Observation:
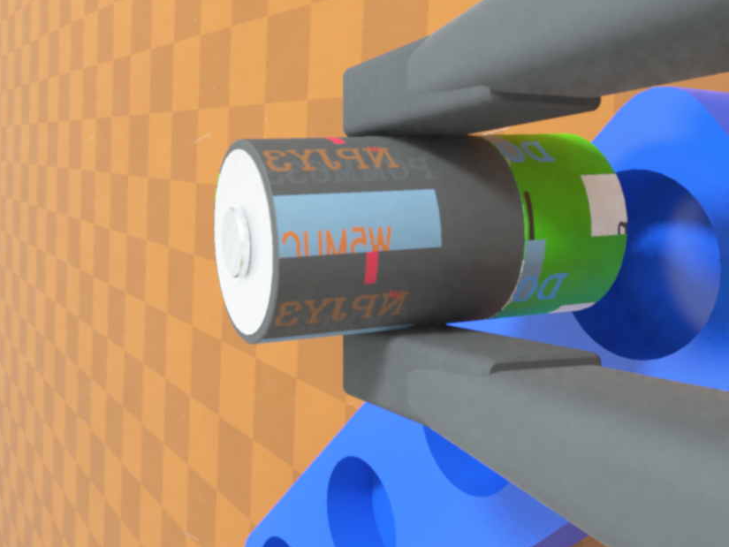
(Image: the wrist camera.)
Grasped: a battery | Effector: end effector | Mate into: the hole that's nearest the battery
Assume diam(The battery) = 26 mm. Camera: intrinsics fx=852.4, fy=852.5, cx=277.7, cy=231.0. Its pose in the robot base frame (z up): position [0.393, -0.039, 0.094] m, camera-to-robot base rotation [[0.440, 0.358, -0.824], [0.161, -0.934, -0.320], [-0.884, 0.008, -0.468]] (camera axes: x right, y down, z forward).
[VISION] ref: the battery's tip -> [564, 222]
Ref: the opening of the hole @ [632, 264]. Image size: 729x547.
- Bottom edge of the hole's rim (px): [635, 360]
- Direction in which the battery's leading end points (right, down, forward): [0.94, -0.05, 0.34]

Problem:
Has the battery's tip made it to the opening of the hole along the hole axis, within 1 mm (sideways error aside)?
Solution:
No
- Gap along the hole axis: 10 mm
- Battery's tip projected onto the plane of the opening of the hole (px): [614, 221]

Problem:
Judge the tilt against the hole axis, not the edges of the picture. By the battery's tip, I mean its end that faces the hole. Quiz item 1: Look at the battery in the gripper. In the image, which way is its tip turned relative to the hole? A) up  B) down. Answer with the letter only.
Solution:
A

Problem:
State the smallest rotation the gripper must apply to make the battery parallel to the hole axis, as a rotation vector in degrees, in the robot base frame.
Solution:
[-5, 6, 0]

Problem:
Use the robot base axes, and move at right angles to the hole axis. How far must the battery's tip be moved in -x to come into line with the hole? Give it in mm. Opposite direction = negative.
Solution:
-5

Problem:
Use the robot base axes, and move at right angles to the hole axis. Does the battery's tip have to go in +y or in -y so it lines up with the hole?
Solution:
-y

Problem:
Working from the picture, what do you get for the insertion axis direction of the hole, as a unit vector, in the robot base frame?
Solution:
[0.00, 0.00, -1.00]

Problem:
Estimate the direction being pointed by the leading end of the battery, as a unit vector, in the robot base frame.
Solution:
[0.11, 0.09, -0.99]

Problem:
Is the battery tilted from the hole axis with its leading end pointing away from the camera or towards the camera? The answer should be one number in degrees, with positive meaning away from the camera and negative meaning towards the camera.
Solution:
-7.9

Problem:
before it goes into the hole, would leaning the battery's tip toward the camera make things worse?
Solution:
yes

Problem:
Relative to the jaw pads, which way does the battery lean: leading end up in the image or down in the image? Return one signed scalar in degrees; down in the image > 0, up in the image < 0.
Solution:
-3.1

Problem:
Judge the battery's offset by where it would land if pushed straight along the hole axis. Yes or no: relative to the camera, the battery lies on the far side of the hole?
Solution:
Yes
